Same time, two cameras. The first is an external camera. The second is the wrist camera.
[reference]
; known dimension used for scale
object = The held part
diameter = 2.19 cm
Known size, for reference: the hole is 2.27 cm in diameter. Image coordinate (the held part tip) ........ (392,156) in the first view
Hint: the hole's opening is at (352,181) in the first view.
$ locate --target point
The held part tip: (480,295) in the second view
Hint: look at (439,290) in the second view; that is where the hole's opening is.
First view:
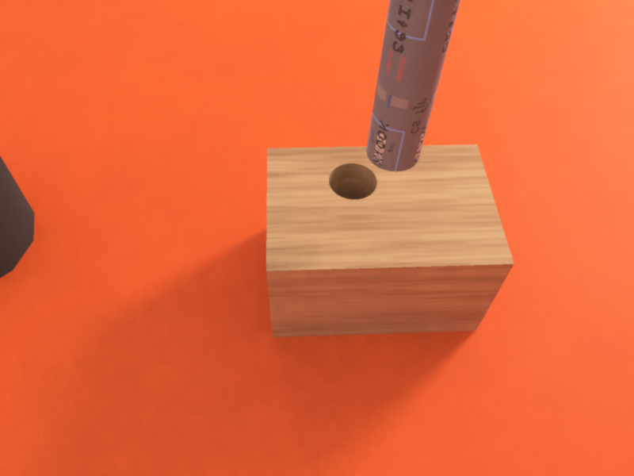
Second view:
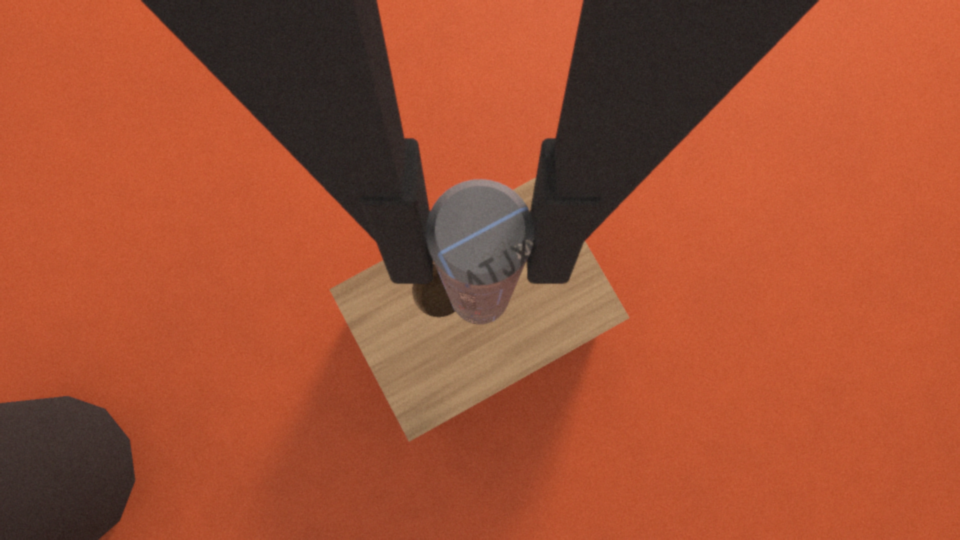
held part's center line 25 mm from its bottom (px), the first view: (402,107)
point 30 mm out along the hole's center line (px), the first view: (358,133)
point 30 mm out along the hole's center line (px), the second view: (433,283)
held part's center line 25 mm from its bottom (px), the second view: (480,286)
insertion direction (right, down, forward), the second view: [0.00, 0.12, 0.99]
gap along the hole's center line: 28.6 mm
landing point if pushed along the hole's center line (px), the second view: (480,301)
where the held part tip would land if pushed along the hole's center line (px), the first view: (383,200)
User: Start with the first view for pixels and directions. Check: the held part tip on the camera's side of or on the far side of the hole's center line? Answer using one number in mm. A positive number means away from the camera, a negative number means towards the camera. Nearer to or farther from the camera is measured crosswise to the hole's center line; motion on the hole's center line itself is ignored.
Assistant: -9.3
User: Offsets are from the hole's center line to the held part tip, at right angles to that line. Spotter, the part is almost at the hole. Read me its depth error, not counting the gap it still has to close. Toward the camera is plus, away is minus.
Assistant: +9.3 mm
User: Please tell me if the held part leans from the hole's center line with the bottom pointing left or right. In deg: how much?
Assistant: 1 degree left
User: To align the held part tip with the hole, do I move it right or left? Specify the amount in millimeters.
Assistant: 15.3 mm left
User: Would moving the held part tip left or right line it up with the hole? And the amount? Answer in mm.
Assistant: 15.3 mm left
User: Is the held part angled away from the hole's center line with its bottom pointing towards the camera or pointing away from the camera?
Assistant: towards
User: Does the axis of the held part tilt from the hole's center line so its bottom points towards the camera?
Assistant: yes
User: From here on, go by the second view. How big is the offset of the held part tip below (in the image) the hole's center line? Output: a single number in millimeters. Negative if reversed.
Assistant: 4.5
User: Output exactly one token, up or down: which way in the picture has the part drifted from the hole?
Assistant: down
